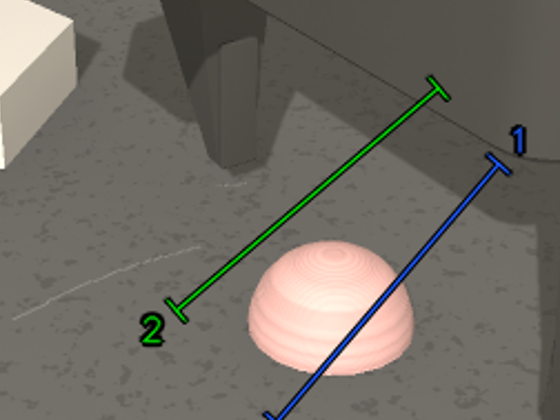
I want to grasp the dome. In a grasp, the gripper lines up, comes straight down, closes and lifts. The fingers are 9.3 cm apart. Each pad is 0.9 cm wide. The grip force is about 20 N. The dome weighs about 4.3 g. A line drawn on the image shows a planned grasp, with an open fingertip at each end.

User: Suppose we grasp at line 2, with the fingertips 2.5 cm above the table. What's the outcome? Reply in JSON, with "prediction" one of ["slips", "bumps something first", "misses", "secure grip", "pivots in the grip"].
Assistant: {"prediction": "misses"}
